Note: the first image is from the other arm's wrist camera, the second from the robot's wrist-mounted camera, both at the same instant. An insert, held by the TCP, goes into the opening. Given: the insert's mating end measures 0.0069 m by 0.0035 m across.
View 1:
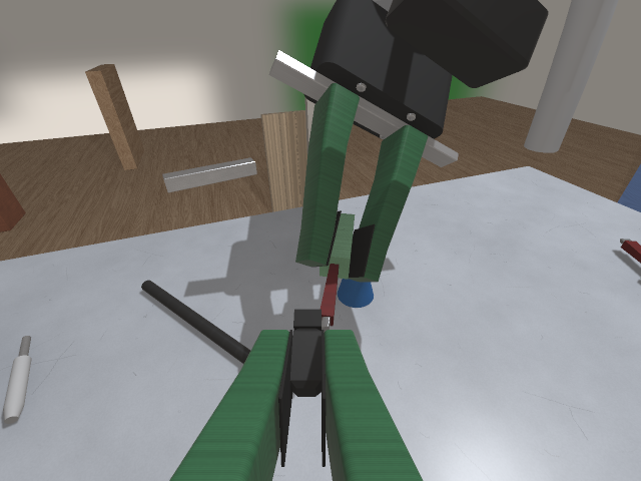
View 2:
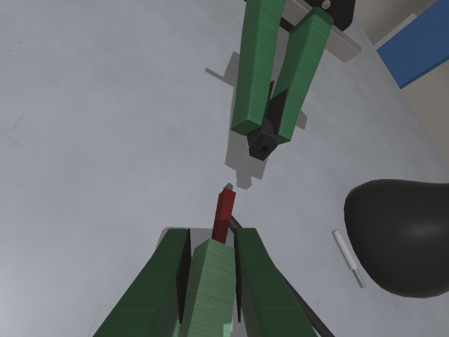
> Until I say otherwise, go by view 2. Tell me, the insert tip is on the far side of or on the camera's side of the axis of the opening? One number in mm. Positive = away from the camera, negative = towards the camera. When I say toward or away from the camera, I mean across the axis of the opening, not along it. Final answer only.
17.0
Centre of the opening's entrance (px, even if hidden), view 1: (308, 317)
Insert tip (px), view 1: (324, 330)
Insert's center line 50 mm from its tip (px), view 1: (337, 248)
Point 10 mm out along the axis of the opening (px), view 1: (308, 292)
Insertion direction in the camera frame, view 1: [0.00, 0.76, -0.65]
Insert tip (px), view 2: (228, 186)
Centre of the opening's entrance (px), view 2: (263, 150)
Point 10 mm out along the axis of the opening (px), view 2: (266, 164)
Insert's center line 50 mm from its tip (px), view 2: (210, 282)
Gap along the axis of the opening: 7.2 mm
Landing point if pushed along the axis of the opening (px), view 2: (228, 176)
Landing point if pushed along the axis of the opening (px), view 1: (324, 347)

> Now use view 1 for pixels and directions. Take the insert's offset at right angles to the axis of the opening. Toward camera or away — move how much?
26.0 mm toward the camera.
